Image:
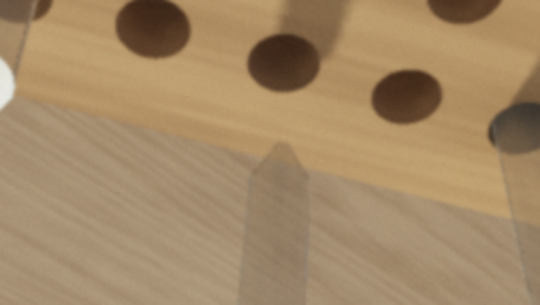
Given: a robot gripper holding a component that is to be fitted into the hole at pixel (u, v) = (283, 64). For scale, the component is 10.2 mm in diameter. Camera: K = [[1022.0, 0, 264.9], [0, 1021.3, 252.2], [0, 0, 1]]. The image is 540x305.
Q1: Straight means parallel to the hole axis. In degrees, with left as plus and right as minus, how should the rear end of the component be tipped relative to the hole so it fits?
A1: -2.9°
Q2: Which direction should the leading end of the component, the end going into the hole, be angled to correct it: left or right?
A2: left
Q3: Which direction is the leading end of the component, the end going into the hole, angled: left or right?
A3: right
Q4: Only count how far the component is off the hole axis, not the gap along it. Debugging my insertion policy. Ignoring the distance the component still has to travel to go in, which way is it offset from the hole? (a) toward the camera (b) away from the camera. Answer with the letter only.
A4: b
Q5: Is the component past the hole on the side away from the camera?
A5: Yes
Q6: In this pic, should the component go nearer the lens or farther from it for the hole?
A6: Nearer
